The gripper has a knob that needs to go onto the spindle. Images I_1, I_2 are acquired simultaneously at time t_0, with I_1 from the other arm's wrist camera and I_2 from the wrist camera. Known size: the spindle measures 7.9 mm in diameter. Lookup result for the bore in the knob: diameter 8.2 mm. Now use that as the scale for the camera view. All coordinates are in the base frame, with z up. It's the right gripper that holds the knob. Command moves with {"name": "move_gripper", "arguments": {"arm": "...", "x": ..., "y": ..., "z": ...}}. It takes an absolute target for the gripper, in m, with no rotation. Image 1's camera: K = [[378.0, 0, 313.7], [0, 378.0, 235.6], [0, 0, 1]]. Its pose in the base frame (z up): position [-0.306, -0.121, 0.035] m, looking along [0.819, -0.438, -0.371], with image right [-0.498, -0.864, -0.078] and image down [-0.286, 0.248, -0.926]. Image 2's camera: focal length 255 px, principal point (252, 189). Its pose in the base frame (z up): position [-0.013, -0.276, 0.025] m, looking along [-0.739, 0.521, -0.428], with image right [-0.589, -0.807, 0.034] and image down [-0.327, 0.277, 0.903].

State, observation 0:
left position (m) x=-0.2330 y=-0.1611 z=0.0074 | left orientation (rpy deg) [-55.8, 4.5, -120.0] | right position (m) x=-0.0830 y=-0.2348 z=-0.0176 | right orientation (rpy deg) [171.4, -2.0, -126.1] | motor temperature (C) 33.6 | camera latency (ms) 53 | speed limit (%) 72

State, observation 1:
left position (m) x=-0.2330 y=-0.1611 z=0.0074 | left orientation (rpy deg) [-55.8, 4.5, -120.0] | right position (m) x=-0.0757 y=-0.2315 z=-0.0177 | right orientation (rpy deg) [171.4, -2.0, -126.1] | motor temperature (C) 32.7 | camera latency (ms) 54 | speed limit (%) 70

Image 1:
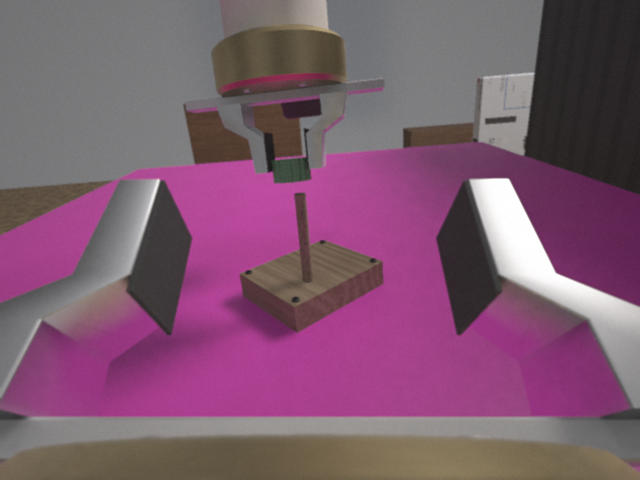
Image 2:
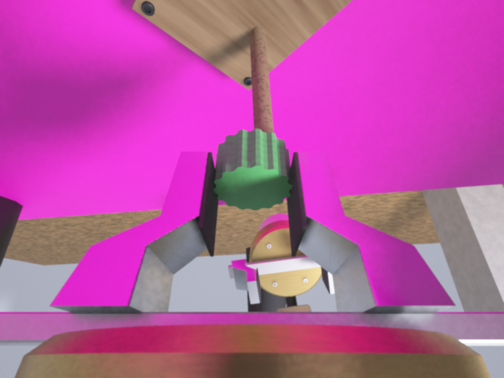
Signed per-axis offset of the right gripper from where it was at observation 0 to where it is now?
x=0.0073 y=0.0033 z=-0.0001
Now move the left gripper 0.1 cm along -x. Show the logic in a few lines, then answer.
Now at x=-0.2330 y=-0.1611 z=0.0074
Move by x=-0.0010 y=0.0000 z=0.0000
x: -0.2330 - 0.0010 = -0.2340
y: -0.1611 + 0.0000 = -0.1611
z: 0.0074 + 0.0000 = 0.0074
So: {"name": "move_gripper", "arguments": {"arm": "left", "x": -0.2340, "y": -0.1611, "z": 0.0074}}
